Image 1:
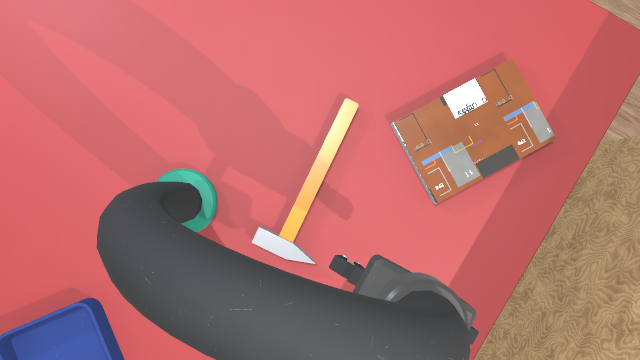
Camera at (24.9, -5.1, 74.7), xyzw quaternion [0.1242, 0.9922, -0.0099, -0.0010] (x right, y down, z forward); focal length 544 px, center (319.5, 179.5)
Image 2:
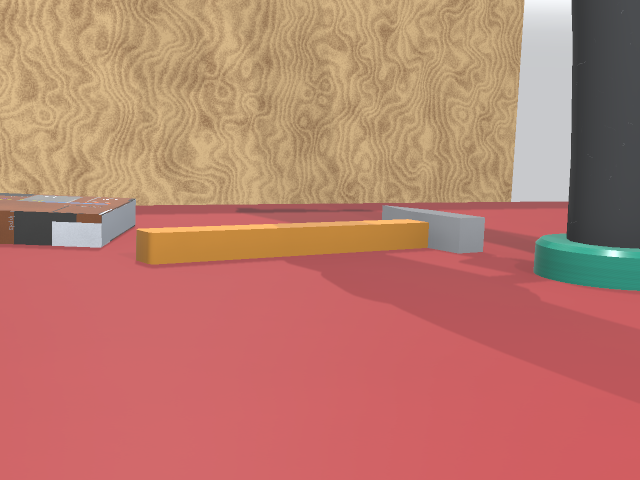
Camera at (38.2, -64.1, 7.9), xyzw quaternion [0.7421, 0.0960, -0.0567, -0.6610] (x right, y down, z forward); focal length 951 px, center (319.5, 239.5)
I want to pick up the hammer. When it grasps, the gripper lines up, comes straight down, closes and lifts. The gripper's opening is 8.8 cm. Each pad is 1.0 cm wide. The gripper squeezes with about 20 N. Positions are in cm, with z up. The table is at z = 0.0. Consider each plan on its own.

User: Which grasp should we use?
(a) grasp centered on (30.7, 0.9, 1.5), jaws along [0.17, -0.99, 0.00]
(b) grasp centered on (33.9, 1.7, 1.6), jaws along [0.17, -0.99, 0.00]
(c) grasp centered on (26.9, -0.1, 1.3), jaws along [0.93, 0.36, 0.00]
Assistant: (a)

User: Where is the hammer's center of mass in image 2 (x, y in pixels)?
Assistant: (416, 230)
